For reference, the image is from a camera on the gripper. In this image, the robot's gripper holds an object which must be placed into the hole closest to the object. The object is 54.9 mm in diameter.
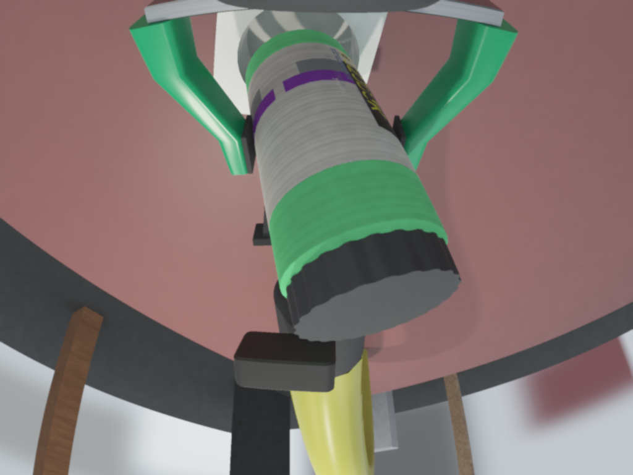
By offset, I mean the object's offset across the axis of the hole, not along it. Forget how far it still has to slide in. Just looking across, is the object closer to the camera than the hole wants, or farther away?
farther away

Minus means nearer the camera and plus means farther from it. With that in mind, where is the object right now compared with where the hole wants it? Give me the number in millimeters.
+6.6 mm

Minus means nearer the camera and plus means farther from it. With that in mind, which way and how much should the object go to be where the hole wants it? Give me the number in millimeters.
-6.6 mm

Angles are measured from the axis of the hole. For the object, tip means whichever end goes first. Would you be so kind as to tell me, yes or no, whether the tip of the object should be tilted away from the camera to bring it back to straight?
Yes

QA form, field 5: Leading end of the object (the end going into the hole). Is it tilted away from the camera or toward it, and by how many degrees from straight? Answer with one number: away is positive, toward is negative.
-9°

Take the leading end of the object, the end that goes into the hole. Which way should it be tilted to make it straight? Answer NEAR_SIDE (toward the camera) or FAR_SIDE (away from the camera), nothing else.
FAR_SIDE

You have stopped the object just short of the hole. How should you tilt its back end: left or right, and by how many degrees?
Left, 12°

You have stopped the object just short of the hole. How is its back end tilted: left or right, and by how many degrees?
Right, 12°

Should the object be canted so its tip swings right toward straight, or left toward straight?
Right
